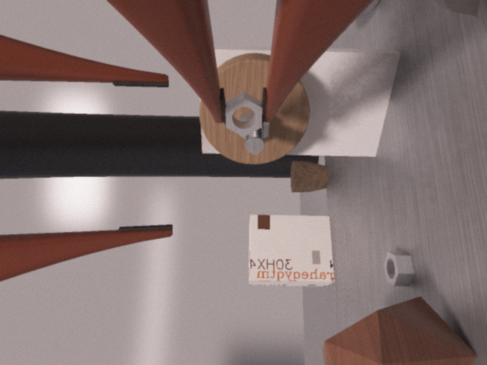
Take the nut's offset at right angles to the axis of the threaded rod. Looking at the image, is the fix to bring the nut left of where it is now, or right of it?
The fix is to bring it right.

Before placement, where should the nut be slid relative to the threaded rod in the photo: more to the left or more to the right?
It should be slid more to the right.

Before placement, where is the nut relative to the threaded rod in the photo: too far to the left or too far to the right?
It's too far to the left.

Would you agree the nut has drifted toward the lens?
Yes

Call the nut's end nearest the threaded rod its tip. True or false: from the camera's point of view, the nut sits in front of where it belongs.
True
